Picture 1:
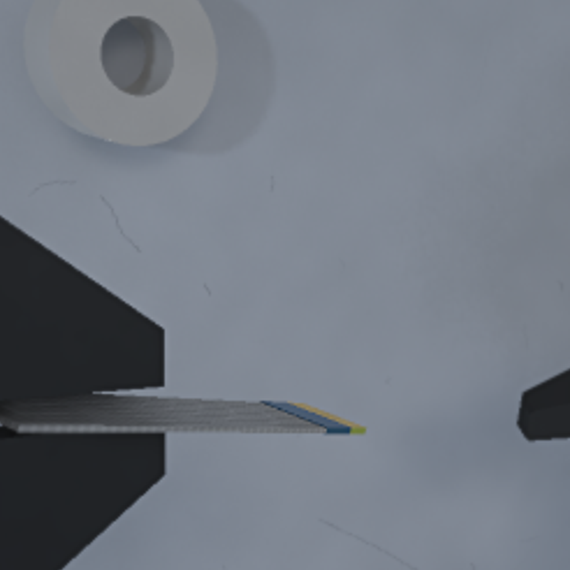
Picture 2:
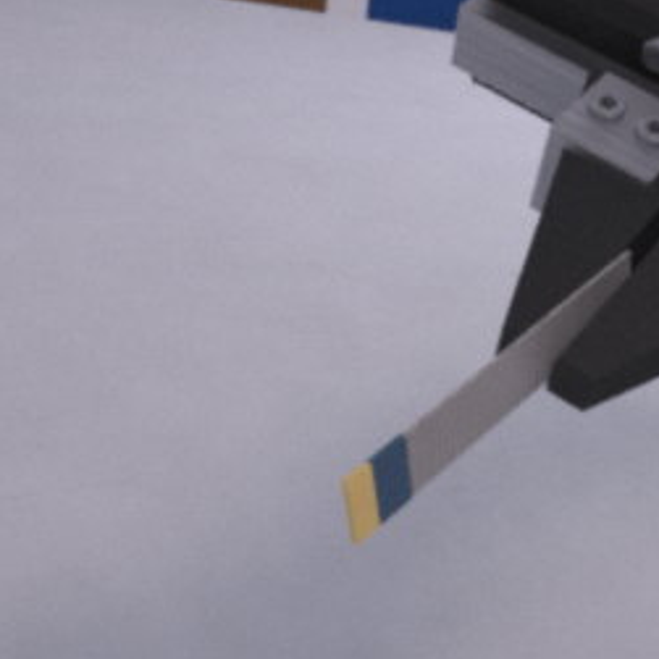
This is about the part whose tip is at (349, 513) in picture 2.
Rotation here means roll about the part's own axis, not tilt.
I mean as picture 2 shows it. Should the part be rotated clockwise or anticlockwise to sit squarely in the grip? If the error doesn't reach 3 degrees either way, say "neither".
Clockwise

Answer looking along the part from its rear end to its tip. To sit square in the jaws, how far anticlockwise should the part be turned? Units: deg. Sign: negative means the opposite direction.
17

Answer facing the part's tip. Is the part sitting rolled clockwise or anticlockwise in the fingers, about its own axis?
Anticlockwise

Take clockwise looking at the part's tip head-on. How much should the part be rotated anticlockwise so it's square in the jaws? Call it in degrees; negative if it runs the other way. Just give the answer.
-17
